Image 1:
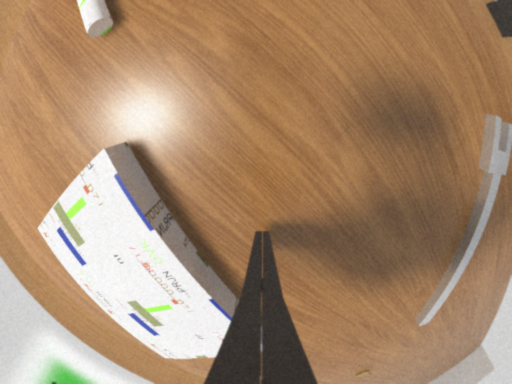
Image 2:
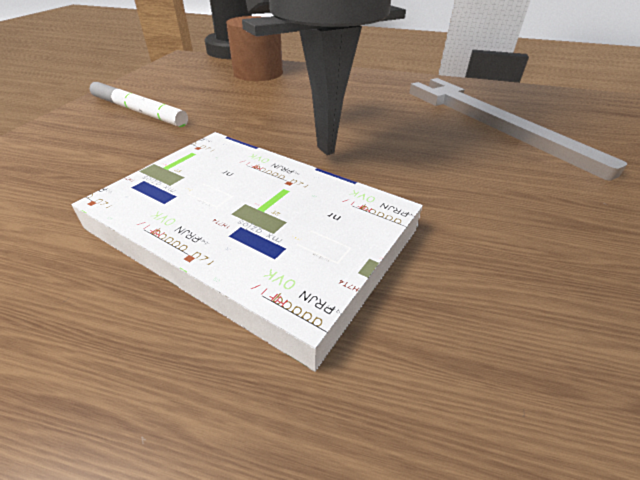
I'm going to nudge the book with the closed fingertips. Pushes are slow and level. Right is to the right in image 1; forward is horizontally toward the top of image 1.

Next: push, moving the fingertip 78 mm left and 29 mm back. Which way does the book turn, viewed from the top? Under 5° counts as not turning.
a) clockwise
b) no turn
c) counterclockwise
c
